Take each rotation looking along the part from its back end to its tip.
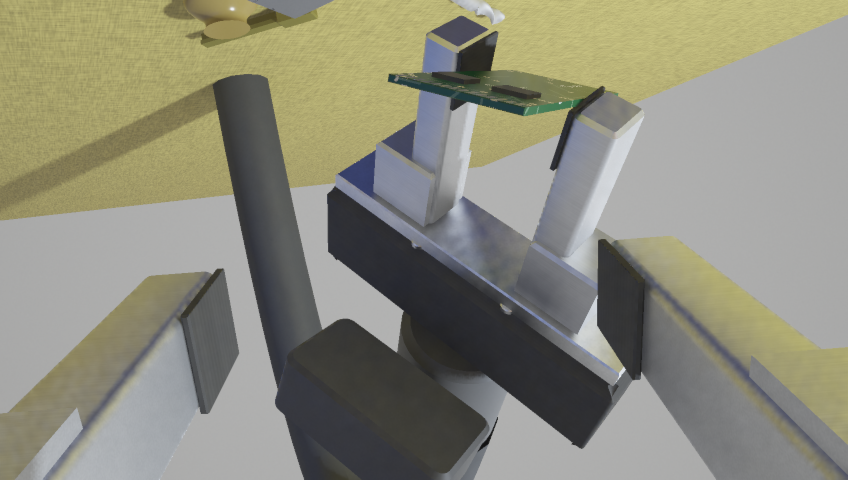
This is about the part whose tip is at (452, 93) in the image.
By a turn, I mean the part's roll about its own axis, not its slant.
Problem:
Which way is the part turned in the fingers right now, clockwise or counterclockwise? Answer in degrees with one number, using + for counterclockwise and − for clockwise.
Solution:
-14
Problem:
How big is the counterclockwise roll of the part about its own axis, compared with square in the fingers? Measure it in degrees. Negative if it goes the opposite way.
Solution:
-14
